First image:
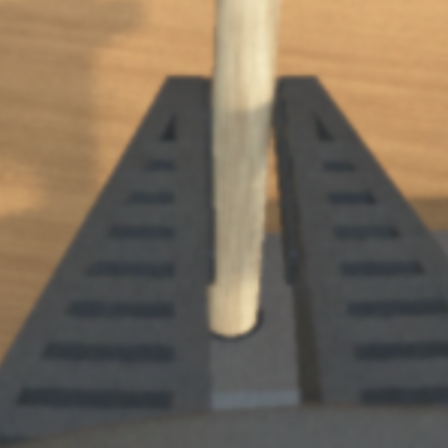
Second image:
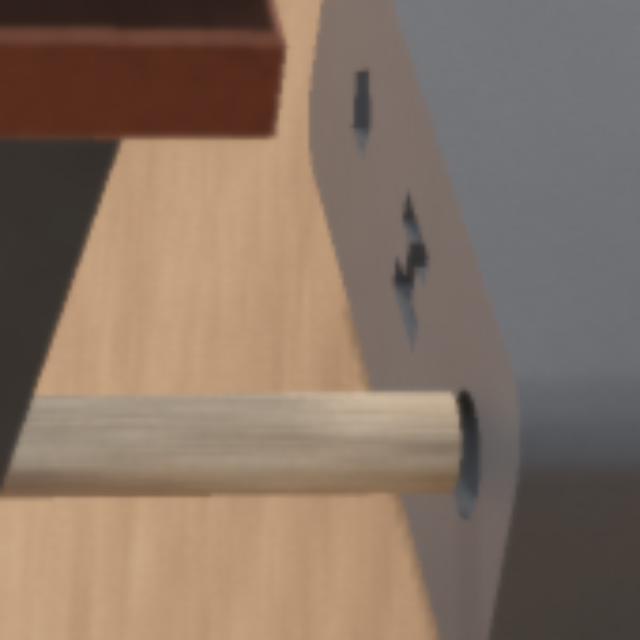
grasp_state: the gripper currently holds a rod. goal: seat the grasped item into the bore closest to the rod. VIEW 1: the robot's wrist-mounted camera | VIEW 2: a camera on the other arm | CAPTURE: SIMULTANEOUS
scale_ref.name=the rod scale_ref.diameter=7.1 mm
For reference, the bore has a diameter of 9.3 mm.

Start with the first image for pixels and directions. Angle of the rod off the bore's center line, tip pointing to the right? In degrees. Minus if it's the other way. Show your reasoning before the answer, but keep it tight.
Tip at (229, 315)
50 mm back along its center line: (247, 7)
If it were straight, that would be at (246, 7)
The difference has a component of 1.4 px to the right
At about 9.22 px/mm, that's 1.4 / 9.22 = 0.2 mm
Its rear end leans asin(0.2 / 50) = 0° that way
Answer: 0
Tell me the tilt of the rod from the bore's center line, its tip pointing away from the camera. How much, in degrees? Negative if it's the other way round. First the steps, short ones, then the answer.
If it were straight, the rod would be seen about 41° from end-on
It's seen about 41° from end-on
Its rear end leans 41 - 41 = 0°
Answer: 0
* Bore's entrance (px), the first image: (228, 315)
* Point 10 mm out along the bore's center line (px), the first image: (231, 264)
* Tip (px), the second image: (449, 443)
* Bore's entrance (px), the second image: (464, 454)
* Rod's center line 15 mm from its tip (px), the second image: (239, 444)
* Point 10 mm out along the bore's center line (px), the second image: (326, 455)
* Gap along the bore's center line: 1.3 mm
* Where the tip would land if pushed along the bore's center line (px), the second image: (467, 442)
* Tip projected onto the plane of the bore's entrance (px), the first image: (228, 321)
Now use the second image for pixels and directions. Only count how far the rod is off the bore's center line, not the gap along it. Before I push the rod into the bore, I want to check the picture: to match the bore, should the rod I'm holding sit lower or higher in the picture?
lower
